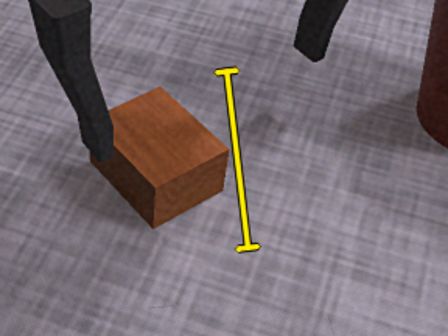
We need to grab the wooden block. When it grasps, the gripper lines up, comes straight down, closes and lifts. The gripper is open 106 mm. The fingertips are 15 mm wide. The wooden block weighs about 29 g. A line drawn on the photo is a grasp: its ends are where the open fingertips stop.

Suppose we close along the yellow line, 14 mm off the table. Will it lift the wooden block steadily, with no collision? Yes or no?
No
